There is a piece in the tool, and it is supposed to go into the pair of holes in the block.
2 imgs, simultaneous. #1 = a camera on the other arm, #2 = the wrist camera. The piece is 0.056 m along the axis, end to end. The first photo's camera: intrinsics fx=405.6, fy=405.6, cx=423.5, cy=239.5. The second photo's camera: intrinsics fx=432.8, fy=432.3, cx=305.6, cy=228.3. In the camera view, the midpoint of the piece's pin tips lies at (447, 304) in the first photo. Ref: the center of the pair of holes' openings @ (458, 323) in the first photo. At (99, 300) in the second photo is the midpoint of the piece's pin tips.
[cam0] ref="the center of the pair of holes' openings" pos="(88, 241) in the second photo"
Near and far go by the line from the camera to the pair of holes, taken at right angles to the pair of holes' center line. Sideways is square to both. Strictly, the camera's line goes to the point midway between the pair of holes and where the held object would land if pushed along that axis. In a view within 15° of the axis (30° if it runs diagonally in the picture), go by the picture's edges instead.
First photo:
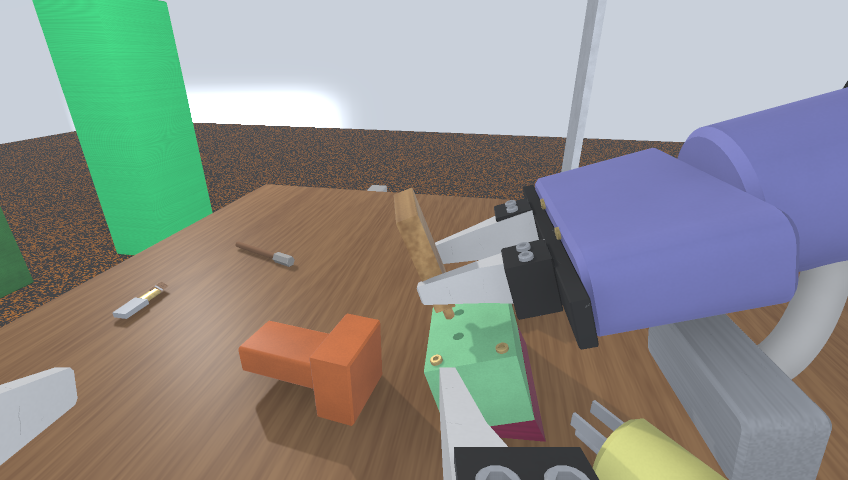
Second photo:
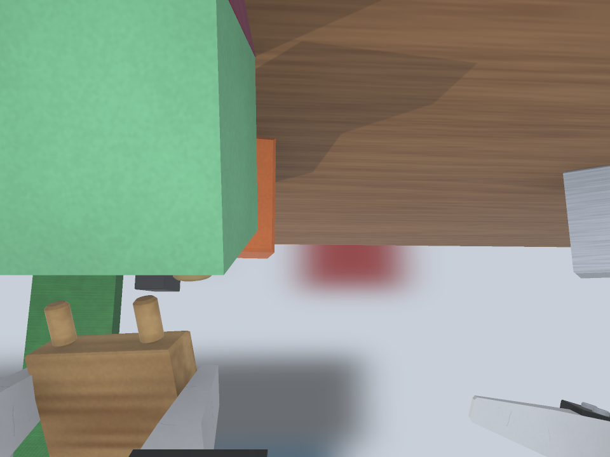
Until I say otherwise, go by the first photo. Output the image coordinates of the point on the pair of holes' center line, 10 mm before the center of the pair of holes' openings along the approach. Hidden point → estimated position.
(453, 307)
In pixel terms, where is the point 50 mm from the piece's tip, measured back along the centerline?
(410, 216)
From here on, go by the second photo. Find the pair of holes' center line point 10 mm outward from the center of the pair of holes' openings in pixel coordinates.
(92, 292)
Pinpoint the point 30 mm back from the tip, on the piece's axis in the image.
(128, 436)
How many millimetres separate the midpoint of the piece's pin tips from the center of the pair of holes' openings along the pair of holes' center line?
12.3 mm
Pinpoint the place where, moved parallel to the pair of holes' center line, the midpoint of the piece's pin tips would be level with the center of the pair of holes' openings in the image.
(95, 239)
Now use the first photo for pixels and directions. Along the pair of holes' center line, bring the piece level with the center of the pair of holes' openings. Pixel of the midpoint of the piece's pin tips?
(454, 324)
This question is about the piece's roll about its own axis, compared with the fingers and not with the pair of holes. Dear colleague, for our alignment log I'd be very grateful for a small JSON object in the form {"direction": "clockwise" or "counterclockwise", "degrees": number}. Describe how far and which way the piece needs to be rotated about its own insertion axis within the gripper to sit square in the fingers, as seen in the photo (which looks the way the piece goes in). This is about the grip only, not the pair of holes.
{"direction": "clockwise", "degrees": 10}
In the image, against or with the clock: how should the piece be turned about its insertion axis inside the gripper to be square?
with the clock
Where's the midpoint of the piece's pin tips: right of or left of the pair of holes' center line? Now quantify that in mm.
Left, 2.3 mm
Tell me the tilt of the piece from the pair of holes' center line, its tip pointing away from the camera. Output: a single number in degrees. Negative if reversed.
+6
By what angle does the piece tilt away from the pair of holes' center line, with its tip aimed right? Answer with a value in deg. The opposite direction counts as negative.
+3
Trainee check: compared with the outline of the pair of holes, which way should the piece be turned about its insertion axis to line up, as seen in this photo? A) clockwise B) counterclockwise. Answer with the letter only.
A
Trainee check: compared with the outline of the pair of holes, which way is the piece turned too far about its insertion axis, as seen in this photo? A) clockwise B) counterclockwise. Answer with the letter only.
B
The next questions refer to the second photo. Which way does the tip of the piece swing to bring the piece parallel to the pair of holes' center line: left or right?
Right
